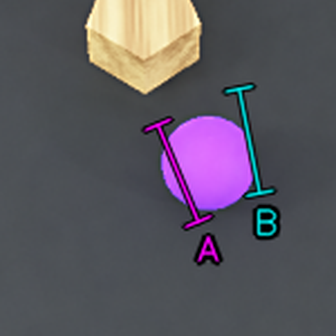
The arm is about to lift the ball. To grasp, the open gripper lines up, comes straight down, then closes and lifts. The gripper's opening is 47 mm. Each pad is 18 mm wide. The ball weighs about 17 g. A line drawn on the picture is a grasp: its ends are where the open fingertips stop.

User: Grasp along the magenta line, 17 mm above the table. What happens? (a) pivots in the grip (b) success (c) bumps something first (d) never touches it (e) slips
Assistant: b
